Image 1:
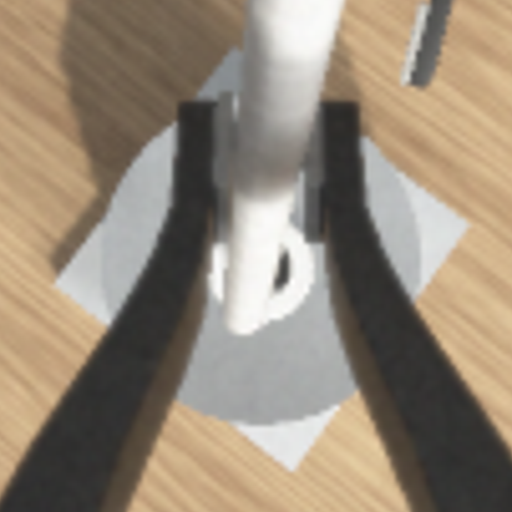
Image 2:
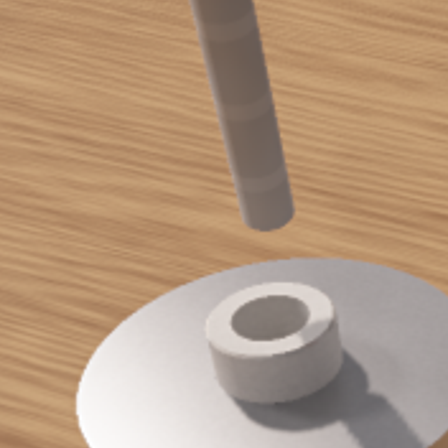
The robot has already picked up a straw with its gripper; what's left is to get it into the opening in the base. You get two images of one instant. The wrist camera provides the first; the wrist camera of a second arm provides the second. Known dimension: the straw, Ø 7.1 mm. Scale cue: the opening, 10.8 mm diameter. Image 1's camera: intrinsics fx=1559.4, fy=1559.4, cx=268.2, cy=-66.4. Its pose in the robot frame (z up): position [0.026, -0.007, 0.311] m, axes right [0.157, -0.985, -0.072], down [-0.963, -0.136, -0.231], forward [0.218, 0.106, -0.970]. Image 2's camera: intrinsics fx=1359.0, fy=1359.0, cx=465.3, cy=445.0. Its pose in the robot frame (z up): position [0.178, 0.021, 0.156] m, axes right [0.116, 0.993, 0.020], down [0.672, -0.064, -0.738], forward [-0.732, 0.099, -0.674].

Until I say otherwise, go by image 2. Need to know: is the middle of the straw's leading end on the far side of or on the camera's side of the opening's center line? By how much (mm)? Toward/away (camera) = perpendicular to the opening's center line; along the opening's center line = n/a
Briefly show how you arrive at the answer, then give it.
Tip at [268, 212], opening at [270, 317]
Gap along the axis ≈ 12.1 mm
Pushed straight in, it lands at [281, 288]
Its miss has a component of 27.2 px away from the camera
Scale that way ≈ 4.07 px/mm
Offset = 27.2 / 4.07 = 6.7 mm
=> Far side, 6.7 mm
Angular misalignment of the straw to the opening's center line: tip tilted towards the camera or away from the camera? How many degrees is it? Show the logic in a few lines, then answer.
Tip at [268, 212]
20 mm back along its center line: [241, 91]
If it were straight, that would be at [243, 71]
The difference has a component of 15.5 px towards the camera
At about 3.55 px/mm, that's 15.5 / 3.55 = 4.4 mm
Its rear end leans asin(4.4 / 20) = 13° that way, so its tip points away from the camera
=> Away, 13°
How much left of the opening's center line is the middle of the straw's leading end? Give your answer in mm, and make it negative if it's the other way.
-2.2
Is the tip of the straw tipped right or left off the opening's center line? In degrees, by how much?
Right, 2°
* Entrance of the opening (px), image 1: [260, 267]
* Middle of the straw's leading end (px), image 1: [243, 311]
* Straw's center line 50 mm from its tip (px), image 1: [253, 247]
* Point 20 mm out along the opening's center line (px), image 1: [259, 271]
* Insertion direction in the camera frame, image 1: [0.00, 0.18, 0.98]
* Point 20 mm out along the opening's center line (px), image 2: [245, 187]
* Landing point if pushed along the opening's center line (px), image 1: [244, 307]
